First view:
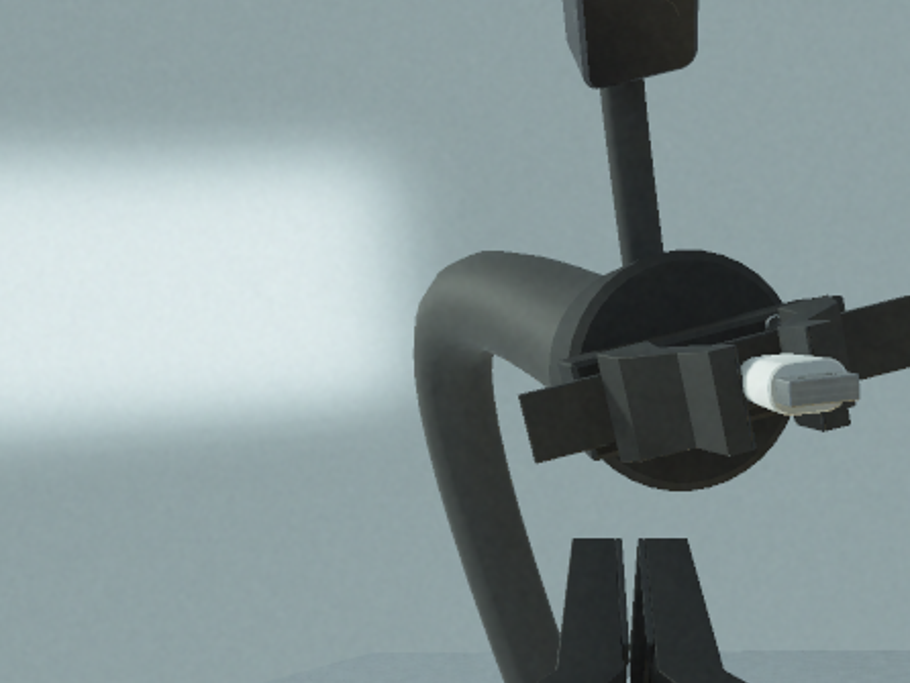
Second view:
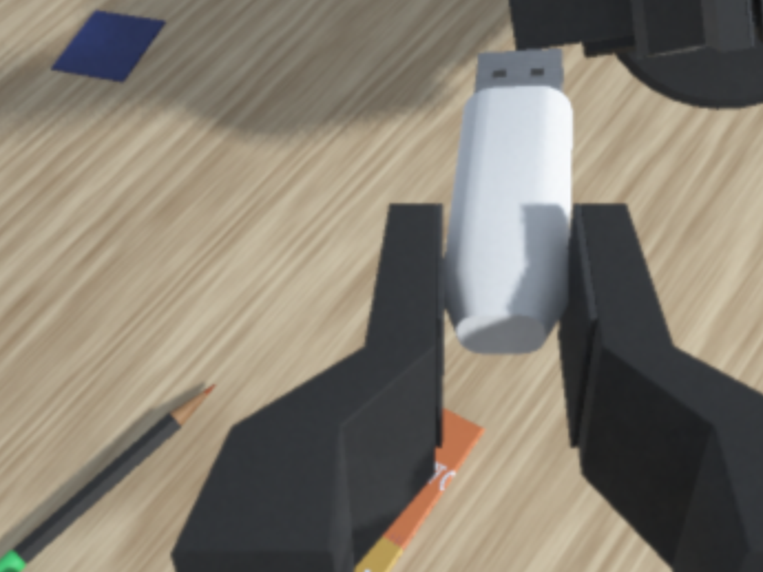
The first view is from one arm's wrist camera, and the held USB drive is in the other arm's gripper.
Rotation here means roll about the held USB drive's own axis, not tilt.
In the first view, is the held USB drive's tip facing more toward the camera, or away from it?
Toward
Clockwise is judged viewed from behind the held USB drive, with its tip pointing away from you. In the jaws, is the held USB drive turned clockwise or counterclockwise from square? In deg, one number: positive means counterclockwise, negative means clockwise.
8
